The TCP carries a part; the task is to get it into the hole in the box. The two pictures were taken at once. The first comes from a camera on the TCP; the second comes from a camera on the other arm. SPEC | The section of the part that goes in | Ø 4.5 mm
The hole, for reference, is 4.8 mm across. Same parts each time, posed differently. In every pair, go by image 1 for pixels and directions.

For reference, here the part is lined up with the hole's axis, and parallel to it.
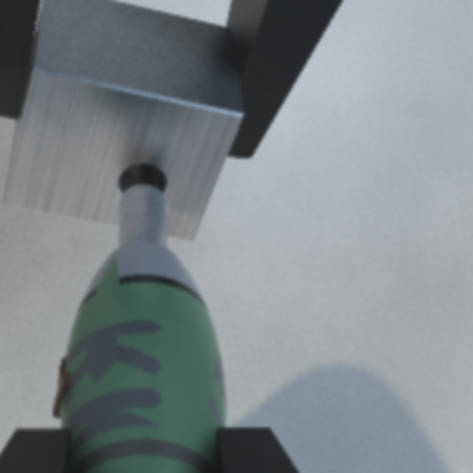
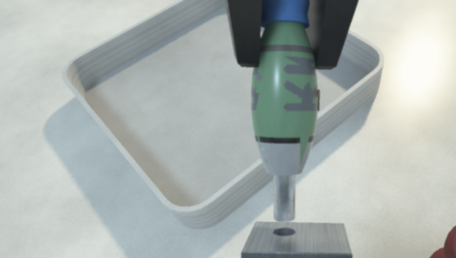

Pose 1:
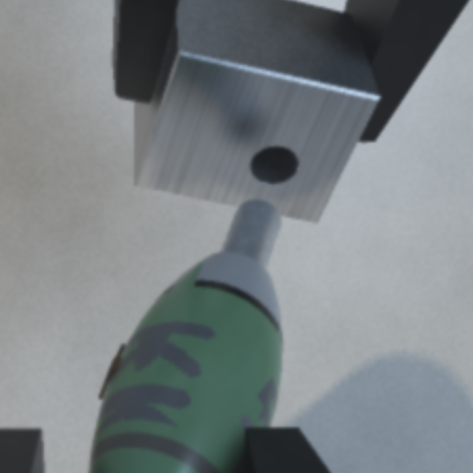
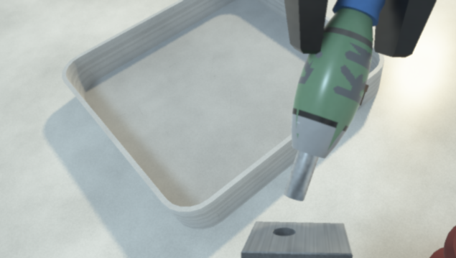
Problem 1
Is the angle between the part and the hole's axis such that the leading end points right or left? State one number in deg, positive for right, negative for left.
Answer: 17.5

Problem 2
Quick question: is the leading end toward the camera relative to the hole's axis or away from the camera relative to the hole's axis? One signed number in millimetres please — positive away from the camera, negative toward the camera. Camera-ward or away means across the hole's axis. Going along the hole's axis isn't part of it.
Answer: 0.4

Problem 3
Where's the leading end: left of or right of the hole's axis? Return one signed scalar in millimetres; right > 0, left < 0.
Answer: -2.2

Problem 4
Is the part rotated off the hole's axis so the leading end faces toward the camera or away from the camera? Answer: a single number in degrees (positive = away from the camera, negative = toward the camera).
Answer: 4.9

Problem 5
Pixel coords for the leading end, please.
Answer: [259, 217]

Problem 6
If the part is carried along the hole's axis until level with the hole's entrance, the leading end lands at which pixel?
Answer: [252, 172]

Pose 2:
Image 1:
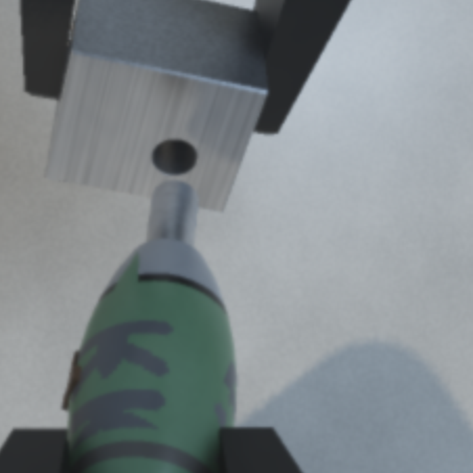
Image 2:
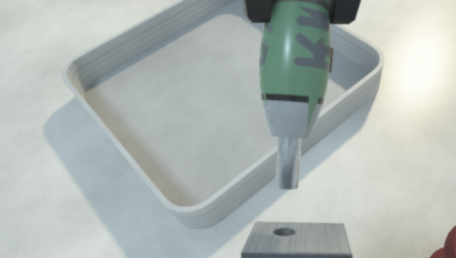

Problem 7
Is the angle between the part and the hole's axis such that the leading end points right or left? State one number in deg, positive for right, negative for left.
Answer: 3.8

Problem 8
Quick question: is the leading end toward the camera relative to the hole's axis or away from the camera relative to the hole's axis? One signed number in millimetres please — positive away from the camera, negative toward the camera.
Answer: -3.0

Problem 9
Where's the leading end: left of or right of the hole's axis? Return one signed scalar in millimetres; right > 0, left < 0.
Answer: 0.1

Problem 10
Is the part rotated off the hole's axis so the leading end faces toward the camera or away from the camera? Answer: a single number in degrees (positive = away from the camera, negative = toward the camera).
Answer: -0.9

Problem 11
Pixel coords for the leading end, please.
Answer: [175, 197]

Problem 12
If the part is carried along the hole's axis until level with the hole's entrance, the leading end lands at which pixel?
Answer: [175, 134]

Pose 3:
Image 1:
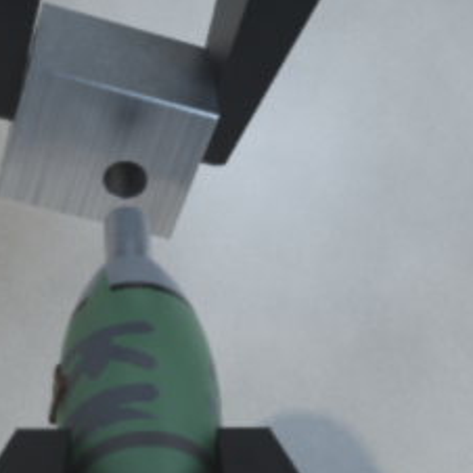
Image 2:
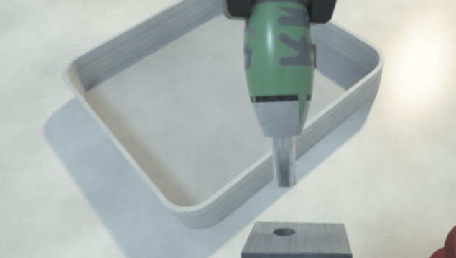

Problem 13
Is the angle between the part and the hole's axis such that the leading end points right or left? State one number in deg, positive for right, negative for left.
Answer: -2.8

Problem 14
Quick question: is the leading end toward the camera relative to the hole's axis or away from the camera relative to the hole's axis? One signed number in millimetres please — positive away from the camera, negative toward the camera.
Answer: -1.5

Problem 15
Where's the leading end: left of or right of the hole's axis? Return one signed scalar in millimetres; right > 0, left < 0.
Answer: 0.2

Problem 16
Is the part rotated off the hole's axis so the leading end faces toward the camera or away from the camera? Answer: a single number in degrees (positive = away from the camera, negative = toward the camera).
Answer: -0.4

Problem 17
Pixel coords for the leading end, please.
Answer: [126, 224]

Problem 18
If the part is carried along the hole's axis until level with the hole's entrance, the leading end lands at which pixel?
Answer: [126, 168]

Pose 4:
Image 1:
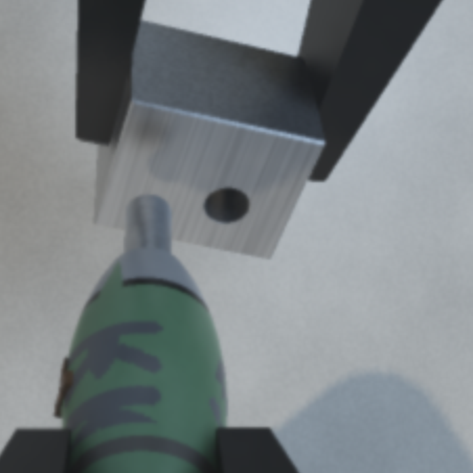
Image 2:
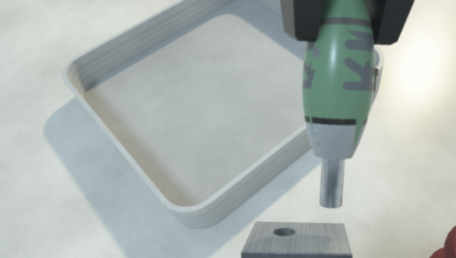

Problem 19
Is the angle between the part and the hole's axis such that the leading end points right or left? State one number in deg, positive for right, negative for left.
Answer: 0.8

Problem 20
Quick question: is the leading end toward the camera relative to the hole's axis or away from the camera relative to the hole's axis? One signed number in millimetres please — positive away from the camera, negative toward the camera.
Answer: -5.4

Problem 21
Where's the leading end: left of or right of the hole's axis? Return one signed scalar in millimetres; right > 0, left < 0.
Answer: -7.9

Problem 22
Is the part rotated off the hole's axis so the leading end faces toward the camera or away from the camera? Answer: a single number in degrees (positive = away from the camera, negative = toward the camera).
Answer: 2.2

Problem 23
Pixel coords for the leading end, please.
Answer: [148, 211]

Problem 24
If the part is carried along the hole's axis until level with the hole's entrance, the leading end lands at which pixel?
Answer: [148, 169]
